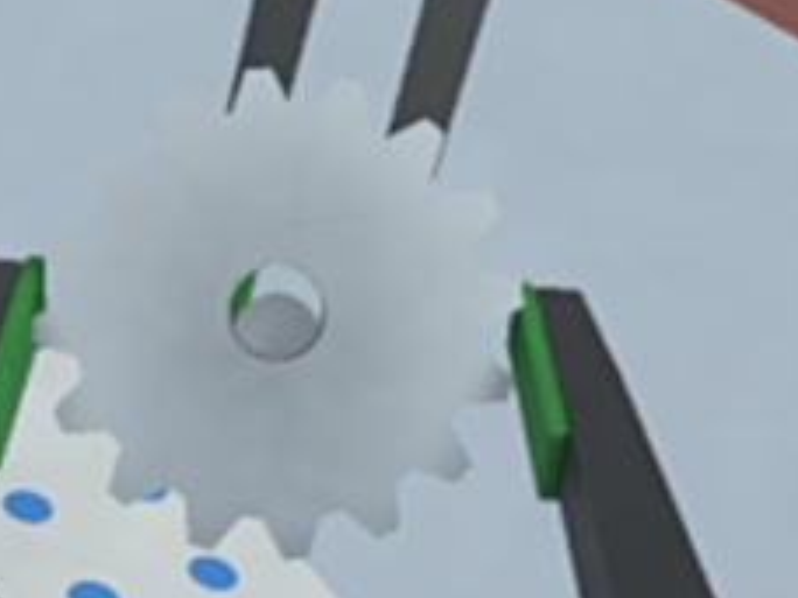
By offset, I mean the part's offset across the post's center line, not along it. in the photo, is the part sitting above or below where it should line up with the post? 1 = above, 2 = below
1
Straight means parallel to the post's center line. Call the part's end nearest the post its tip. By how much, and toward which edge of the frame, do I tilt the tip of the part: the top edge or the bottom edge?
3.4° toward the bottom edge
